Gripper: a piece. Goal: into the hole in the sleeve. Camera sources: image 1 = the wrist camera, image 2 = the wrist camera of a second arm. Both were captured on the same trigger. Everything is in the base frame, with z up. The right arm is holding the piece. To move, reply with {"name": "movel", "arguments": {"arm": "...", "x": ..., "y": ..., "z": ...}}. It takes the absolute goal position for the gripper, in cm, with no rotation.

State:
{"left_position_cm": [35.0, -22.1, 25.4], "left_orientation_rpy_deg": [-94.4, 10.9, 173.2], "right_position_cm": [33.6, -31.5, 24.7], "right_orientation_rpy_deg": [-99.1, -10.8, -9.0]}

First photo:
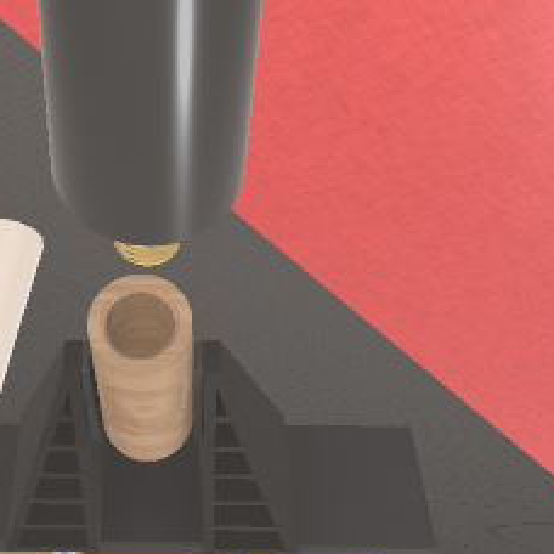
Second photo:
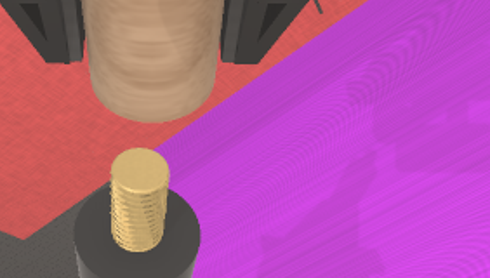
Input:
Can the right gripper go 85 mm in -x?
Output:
{"name": "movel", "arguments": {"arm": "right", "x": 25.1, "y": -31.5, "z": 24.7}}
